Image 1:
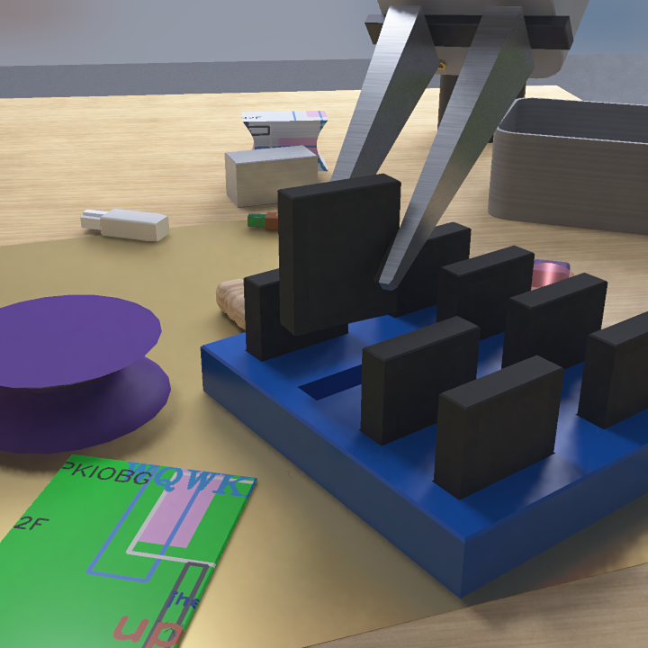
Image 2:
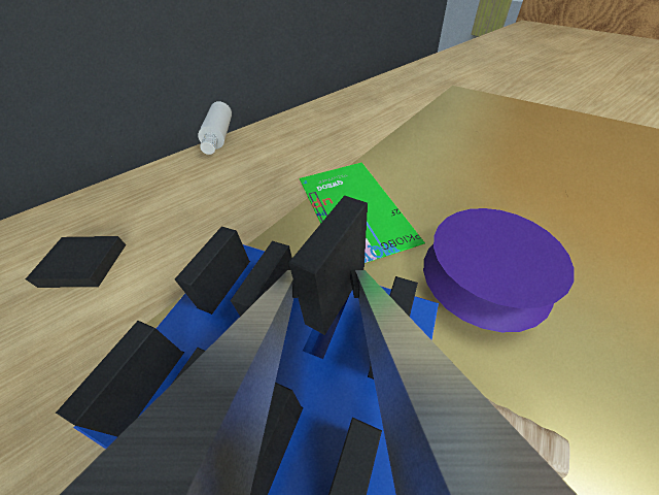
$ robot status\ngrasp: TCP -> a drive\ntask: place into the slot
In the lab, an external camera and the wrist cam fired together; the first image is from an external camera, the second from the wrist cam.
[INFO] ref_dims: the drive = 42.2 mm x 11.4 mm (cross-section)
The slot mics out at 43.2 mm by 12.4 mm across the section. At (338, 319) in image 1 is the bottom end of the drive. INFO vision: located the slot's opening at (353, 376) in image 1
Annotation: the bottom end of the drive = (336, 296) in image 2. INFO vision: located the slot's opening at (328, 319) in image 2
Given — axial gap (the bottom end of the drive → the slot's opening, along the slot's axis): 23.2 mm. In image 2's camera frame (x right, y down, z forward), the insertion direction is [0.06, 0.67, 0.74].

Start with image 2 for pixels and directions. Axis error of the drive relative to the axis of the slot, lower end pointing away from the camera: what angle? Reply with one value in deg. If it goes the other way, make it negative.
0.0
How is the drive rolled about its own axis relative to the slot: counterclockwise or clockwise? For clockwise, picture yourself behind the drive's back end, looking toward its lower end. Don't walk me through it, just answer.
Clockwise
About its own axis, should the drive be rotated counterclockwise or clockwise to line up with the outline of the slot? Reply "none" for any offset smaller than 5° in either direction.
Counterclockwise
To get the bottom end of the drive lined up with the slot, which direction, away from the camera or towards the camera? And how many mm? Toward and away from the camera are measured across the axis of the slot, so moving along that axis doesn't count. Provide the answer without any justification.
1.0 mm towards
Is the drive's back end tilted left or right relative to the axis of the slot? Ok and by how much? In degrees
0.0°
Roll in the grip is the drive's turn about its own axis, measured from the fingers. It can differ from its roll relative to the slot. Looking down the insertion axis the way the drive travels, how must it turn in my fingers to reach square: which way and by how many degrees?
Counterclockwise, 30.6 degrees
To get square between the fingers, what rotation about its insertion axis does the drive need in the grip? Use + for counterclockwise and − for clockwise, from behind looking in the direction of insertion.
30.6°
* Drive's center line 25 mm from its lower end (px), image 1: (339, 255)
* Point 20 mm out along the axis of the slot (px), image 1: (354, 328)
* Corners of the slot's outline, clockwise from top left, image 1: (297, 386), (387, 355), (408, 367), (316, 400)
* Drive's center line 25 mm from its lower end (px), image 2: (334, 268)
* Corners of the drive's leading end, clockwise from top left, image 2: (346, 265), (362, 272), (324, 334), (306, 324)
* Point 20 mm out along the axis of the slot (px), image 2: (325, 302)
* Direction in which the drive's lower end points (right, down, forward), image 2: [0.06, 0.67, 0.74]
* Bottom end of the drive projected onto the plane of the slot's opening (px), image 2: (337, 317)
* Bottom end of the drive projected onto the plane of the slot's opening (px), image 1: (338, 374)
